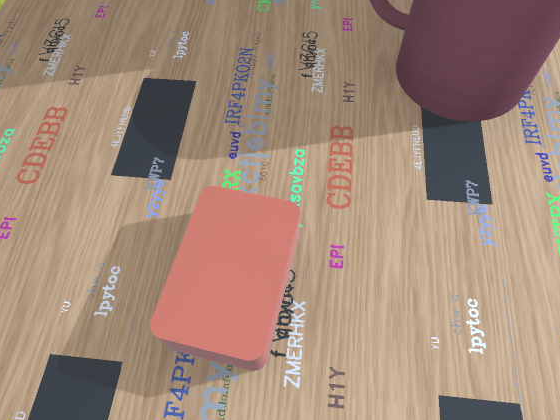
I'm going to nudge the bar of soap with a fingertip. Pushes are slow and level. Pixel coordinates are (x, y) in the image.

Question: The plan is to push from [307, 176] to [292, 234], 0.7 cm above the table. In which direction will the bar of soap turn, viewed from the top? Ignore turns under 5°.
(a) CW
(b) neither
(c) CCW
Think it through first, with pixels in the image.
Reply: In the image, it goes mostly down.
The center of mass is at [232, 273]. Projected to the push's height, it's at [233, 277].
The push's line passes right of the center of mass.
Pushing down, right of the center of mass, turns it clockwise.
Answer: a
